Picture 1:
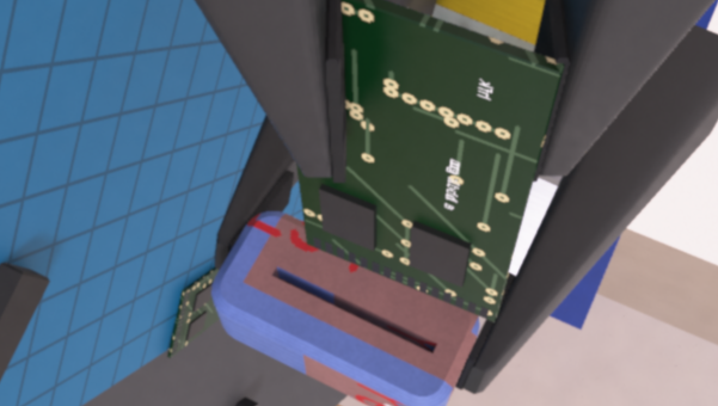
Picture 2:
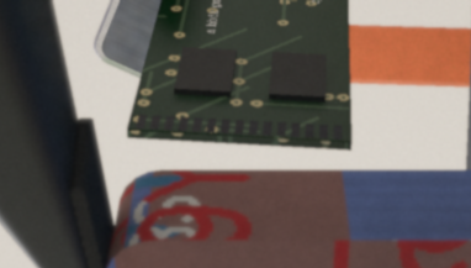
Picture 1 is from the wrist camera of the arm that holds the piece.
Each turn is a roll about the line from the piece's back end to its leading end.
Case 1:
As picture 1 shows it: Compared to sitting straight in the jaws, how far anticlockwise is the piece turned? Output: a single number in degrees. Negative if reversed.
-24.8
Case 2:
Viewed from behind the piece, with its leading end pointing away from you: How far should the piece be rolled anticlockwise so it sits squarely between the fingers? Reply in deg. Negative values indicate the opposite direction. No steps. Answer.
24.8
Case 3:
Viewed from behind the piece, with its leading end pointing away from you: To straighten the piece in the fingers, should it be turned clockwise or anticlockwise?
Anticlockwise
